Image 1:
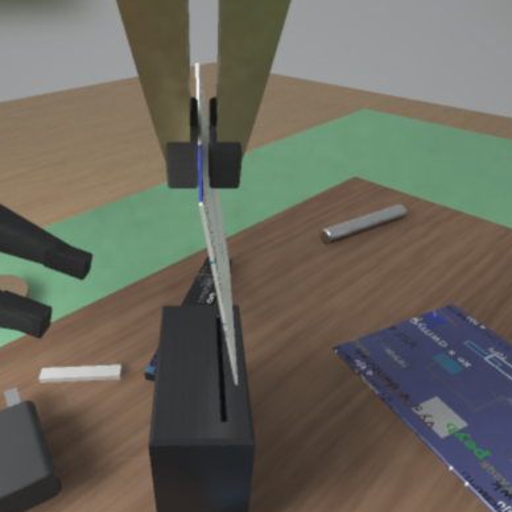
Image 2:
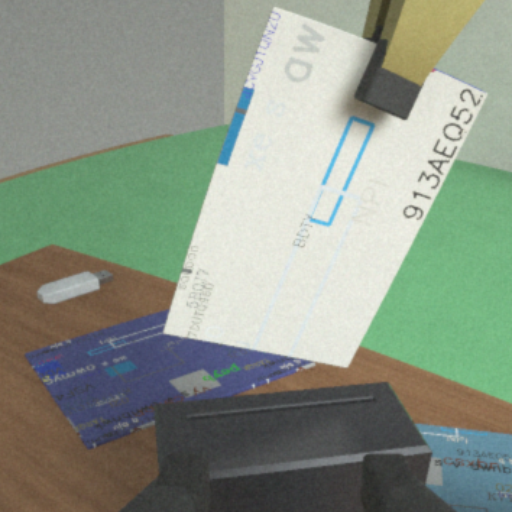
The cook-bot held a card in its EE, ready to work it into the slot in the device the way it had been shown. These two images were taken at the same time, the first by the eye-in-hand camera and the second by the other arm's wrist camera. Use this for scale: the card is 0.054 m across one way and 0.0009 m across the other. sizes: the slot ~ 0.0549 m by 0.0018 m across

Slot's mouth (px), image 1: x=221, y=361
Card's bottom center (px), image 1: x=231, y=317
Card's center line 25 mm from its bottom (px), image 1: x=225, y=279
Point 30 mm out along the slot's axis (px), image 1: x=222, y=301
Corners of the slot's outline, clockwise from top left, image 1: x=216, y=317, x=220, y=317, x=227, y=419, x=221, y=419
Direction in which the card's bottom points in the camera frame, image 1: [0.14, 0.60, 0.79]
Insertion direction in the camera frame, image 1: [0.00, 0.82, 0.57]
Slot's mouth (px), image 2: x=283, y=407
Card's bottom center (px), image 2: x=259, y=350
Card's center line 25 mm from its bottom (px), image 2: x=291, y=273
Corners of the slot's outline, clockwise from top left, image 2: x=189, y=415, x=371, y=397, x=373, y=400, x=189, y=419
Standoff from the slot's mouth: 17.1 mm
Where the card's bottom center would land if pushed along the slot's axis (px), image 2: x=259, y=402
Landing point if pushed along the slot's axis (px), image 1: x=230, y=350
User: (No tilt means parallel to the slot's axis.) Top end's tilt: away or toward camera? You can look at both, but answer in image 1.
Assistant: toward
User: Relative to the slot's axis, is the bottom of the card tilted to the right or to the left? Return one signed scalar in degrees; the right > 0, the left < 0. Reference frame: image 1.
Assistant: 7
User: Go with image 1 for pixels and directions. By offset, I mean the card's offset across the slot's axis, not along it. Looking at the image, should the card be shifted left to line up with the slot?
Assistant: Yes
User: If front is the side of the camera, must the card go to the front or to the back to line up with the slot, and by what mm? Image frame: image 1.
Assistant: To the front, 6.6 mm.
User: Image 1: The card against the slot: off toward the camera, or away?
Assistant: away
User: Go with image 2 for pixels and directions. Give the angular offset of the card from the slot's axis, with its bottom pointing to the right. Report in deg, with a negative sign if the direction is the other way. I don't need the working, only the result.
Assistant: -19
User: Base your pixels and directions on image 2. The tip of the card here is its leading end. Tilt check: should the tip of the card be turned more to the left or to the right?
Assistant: right
